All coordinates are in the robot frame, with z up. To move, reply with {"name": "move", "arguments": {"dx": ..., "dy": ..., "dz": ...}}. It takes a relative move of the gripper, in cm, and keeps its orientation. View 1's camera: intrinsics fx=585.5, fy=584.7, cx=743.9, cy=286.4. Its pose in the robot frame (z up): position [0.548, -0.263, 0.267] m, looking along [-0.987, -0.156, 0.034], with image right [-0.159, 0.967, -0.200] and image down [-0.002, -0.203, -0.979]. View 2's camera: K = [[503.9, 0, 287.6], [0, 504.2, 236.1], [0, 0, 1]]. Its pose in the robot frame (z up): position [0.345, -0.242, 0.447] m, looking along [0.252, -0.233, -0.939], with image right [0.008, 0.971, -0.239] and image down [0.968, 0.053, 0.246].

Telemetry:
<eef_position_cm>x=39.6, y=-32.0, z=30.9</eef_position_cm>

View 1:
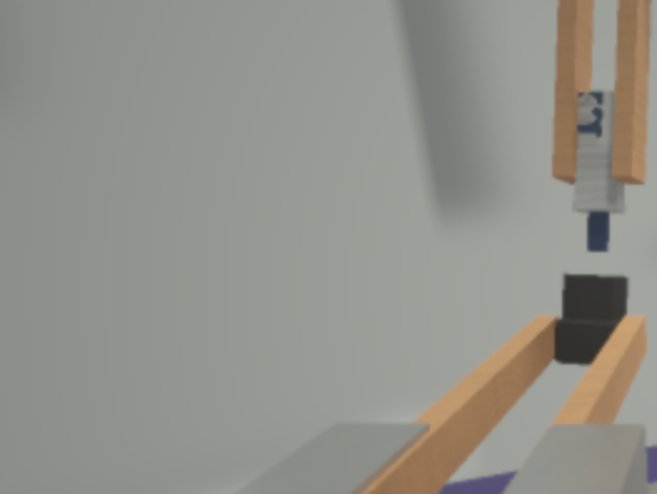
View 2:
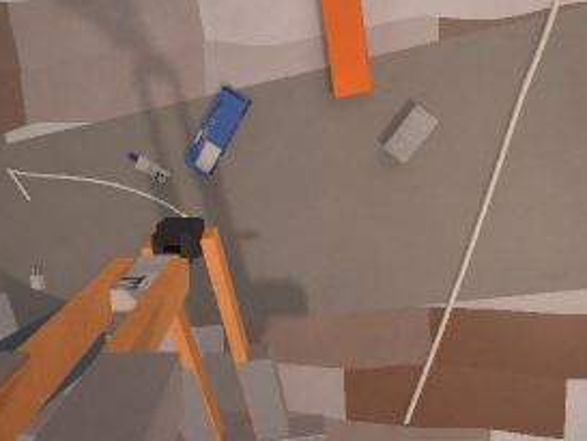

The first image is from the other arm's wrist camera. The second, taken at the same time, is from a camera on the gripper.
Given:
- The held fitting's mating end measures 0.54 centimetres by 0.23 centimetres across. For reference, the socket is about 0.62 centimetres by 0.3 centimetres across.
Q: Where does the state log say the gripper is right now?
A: x=39.6, y=-32.0, z=30.9
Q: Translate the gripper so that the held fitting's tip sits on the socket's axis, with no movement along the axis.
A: {"name": "move", "arguments": {"dx": 0.0, "dy": 0.0, "dz": 0.0}}
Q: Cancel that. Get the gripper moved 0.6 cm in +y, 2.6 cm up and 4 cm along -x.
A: {"name": "move", "arguments": {"dx": -4.0, "dy": 0.6, "dz": 2.6}}
